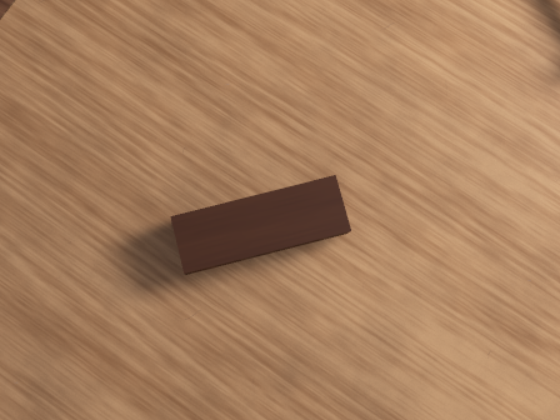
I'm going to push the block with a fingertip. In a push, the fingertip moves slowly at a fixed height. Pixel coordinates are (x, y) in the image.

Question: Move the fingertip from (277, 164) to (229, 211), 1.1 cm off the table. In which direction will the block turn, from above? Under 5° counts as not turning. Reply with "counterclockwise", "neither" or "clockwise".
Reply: counterclockwise
